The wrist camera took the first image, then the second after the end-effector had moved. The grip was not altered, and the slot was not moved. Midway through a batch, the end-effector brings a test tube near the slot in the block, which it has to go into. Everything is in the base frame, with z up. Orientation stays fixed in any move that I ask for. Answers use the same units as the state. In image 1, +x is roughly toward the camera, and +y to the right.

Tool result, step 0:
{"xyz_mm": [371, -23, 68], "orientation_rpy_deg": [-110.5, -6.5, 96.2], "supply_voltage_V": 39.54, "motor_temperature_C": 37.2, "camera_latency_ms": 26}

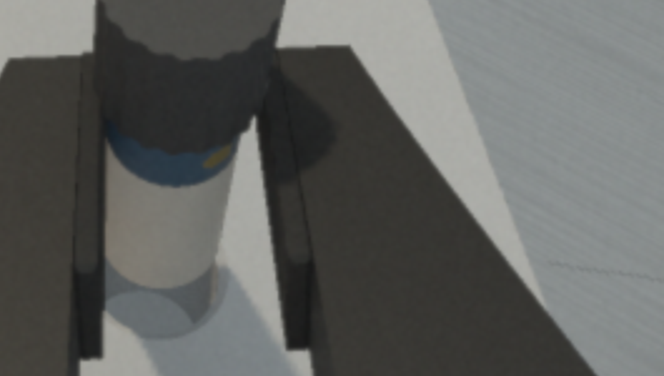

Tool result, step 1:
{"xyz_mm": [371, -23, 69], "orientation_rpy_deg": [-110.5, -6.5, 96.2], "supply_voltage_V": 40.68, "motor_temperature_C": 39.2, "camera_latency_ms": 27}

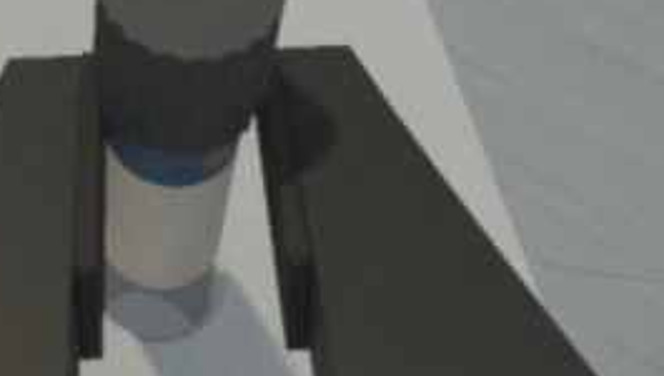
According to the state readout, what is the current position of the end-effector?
[371, -23, 69]
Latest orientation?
[-110.5, -6.5, 96.2]
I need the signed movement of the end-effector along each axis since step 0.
[0, 0, 1]
